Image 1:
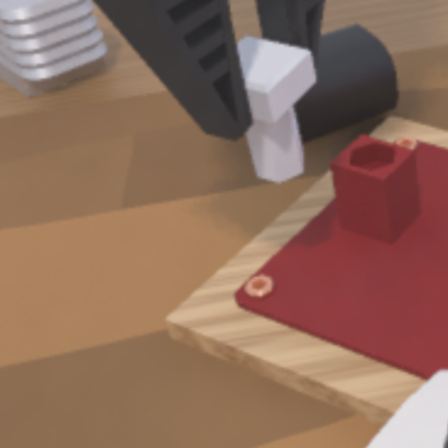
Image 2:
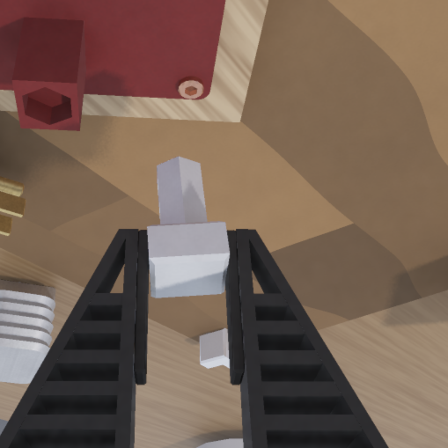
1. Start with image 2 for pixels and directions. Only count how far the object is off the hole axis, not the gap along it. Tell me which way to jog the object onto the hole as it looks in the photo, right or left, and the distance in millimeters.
Left, 31 millimeters
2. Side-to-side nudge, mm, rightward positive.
-31 mm
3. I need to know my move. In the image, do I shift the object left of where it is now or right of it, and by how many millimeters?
Left of it, 31 mm
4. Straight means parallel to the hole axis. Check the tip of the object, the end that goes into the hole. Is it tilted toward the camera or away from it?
Away from it
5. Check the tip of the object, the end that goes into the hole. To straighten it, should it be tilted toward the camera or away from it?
Toward the camera
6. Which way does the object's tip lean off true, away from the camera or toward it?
Away
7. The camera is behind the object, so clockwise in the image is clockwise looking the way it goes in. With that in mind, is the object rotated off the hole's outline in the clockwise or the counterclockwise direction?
It's rotated off in the counterclockwise direction.
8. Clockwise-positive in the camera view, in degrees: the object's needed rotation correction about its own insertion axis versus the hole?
4°
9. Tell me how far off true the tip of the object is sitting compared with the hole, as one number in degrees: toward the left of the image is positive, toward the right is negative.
4°
